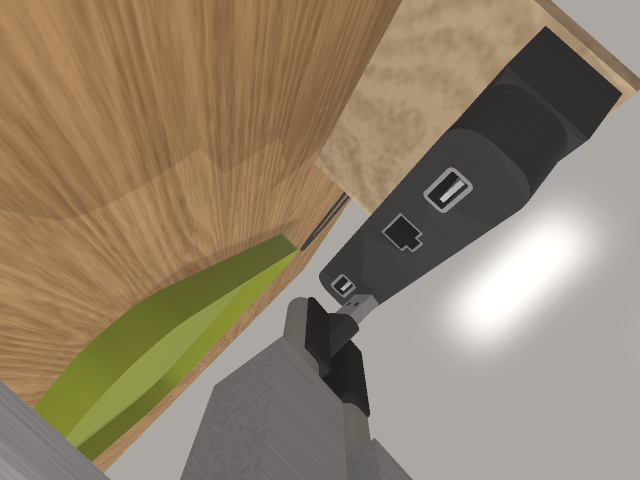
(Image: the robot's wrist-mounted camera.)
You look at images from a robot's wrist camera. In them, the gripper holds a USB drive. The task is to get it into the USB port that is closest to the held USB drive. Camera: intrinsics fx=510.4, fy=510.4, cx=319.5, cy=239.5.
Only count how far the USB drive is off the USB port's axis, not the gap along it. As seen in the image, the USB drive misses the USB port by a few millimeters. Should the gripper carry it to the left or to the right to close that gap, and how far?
To the left, 9.5 mm
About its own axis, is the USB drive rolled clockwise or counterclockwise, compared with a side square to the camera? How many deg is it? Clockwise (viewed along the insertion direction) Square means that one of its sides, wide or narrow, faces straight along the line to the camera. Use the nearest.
21° clockwise
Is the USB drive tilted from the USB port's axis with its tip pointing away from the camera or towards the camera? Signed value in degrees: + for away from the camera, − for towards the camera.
-4
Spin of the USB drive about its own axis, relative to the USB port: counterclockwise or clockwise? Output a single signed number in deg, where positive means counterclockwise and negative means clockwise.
-18
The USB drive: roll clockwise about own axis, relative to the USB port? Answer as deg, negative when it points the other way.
18
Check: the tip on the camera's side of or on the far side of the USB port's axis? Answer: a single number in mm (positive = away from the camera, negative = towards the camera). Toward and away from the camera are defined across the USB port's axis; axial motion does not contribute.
-7.1
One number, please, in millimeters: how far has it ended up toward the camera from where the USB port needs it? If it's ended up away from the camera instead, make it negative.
+7.1 mm
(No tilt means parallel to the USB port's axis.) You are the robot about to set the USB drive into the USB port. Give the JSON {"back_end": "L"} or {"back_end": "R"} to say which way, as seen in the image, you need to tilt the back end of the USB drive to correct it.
{"back_end": "R"}
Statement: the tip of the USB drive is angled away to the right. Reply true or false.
true
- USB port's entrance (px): (343, 286)
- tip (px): (367, 298)
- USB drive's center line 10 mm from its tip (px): (347, 317)
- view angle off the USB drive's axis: 67°
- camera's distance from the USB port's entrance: 19.0 cm
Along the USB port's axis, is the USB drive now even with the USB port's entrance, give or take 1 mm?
yes
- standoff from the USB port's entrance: 0.8 mm
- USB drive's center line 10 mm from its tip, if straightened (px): (350, 318)
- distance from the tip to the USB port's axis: 11.9 mm
